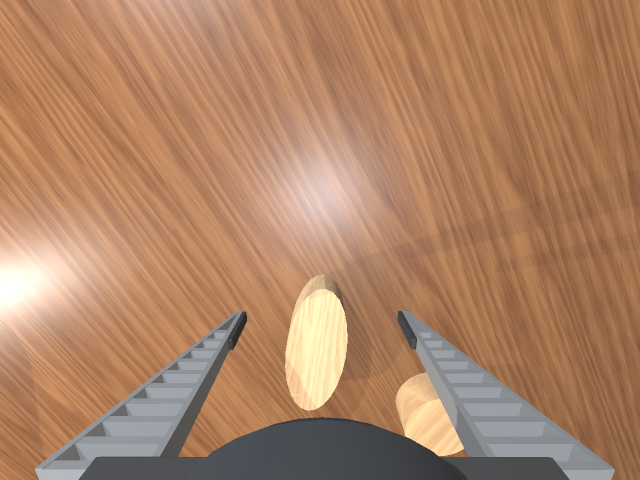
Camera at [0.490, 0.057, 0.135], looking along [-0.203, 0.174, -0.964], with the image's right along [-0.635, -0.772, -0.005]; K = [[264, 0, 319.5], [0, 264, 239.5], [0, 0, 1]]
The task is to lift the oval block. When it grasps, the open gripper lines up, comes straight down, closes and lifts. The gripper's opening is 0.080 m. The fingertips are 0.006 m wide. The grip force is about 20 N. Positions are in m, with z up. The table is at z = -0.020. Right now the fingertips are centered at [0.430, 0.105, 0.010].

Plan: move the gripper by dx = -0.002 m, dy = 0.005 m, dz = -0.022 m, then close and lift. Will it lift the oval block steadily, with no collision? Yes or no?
Yes

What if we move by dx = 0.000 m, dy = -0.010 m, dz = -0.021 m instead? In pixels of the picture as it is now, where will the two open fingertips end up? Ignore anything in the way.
[268, 288] and [400, 287]
